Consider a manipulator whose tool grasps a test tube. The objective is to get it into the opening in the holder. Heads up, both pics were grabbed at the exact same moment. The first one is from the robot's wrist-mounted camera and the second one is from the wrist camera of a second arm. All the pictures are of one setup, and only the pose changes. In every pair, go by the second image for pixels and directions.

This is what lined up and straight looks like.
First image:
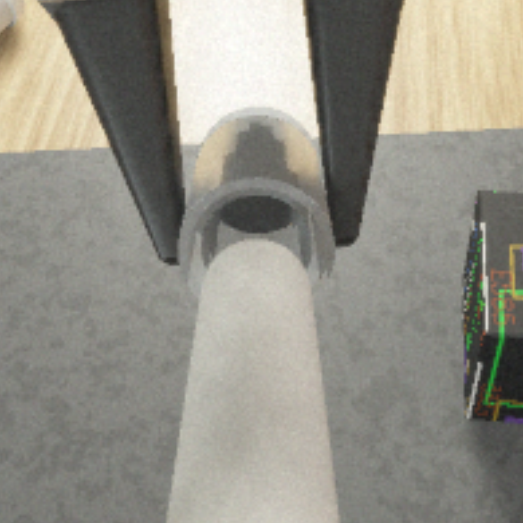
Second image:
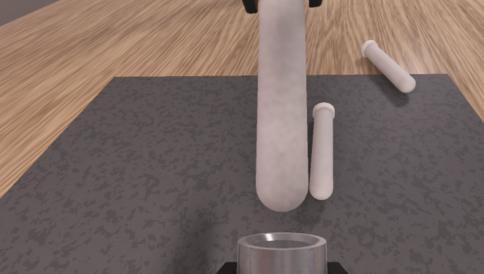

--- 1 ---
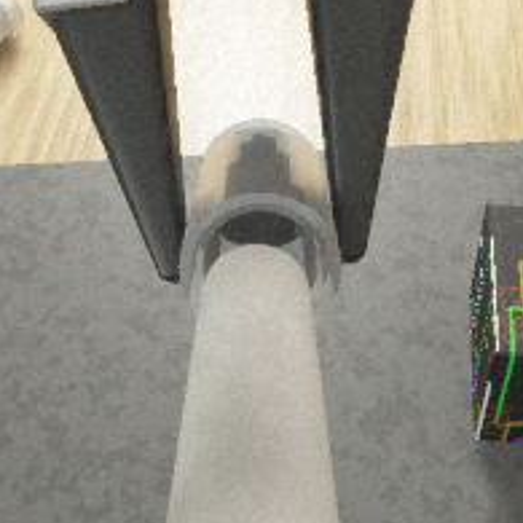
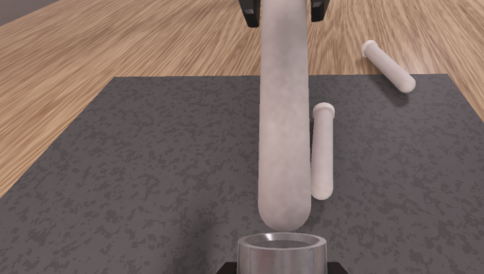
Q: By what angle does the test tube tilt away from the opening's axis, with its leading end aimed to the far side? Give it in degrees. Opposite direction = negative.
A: 0
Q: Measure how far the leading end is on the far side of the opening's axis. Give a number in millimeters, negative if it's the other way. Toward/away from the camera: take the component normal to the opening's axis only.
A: 0
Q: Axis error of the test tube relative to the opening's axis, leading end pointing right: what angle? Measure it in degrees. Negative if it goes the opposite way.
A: 0
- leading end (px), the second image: [284, 231]
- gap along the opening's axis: 2 mm

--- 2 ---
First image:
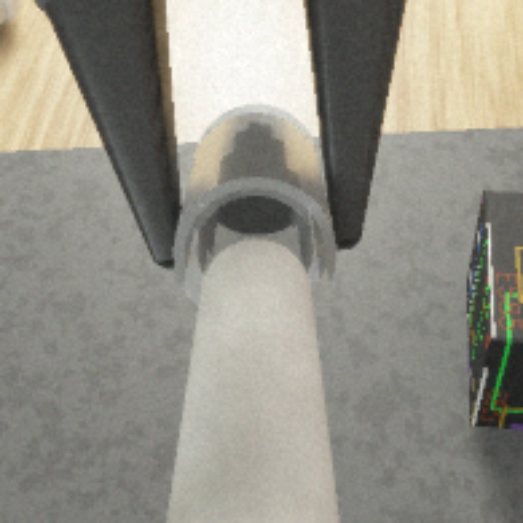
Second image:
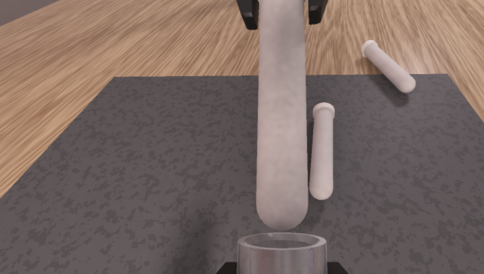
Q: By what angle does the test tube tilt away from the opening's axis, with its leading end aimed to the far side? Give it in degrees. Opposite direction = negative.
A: 0
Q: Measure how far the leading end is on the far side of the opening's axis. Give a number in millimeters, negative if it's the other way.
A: 2
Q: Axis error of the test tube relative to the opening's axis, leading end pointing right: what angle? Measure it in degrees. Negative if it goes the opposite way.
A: 0
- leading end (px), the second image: [282, 229]
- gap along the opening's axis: 3 mm

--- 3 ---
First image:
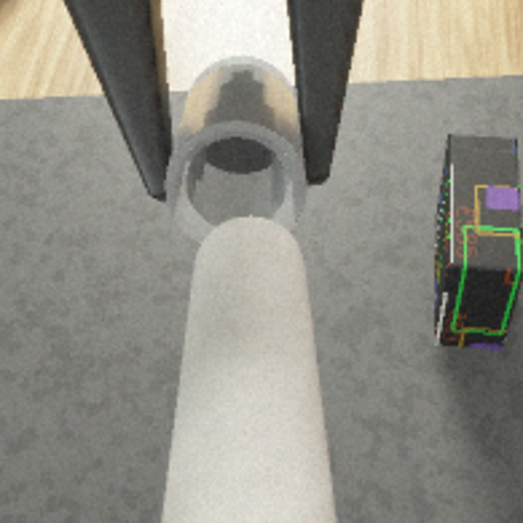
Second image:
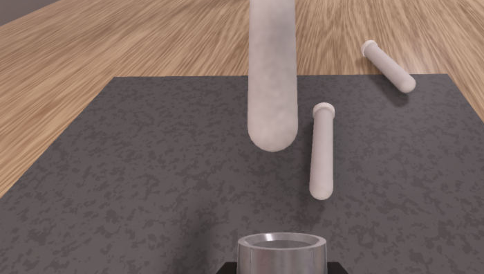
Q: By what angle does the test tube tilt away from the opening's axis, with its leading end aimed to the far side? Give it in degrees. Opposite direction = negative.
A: 0
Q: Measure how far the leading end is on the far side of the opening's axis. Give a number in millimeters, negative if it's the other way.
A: 0
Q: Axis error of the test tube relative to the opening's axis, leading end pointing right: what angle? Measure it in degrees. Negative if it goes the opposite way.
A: 1
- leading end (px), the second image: [273, 150]
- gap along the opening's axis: 29 mm

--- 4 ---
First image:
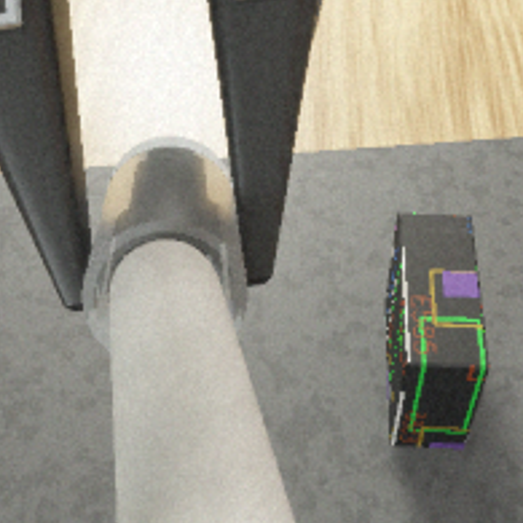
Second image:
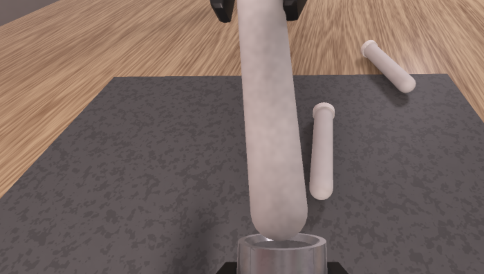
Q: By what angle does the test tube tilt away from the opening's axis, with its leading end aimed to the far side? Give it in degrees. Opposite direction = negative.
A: -1
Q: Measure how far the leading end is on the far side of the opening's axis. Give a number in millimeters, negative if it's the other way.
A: -5
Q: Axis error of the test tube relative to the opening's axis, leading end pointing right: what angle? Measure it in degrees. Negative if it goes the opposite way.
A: 5
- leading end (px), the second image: [281, 239]
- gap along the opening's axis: 1 mm
